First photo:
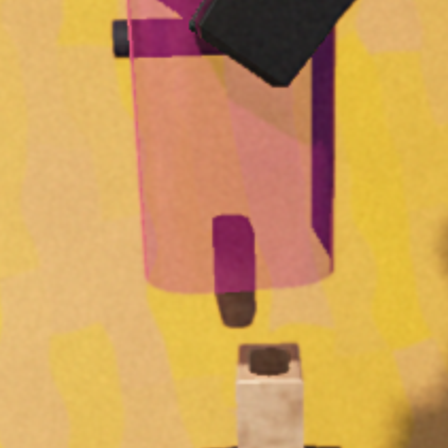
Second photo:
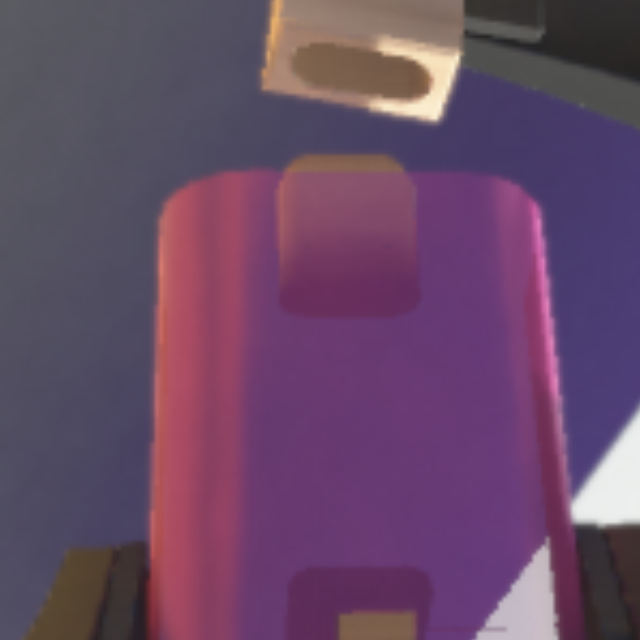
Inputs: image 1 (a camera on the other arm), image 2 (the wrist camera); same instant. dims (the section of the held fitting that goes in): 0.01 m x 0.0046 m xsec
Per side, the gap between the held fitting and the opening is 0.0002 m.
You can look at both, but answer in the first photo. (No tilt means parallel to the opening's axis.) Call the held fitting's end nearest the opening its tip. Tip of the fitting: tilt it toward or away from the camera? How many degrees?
Toward, 6°
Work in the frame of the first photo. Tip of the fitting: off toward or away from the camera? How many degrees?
Away, 6°
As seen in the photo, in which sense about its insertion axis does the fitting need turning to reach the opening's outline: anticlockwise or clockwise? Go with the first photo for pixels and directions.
clockwise
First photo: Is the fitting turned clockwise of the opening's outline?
No.
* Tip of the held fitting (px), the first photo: [235, 315]
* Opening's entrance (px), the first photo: [269, 360]
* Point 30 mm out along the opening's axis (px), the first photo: [264, 118]
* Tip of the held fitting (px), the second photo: [345, 170]
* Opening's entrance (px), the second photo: [360, 74]
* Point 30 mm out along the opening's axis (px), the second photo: [329, 420]
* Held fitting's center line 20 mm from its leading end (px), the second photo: [353, 403]
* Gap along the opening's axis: 6.0 mm
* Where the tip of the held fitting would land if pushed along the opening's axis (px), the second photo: [350, 108]
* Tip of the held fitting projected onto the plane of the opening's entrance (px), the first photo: [236, 360]
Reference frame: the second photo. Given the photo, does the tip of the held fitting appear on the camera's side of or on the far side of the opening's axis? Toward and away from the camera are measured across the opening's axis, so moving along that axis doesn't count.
Far side
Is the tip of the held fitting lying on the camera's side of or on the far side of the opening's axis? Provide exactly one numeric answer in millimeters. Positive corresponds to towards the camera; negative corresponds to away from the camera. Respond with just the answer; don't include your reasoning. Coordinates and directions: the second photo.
-4.0
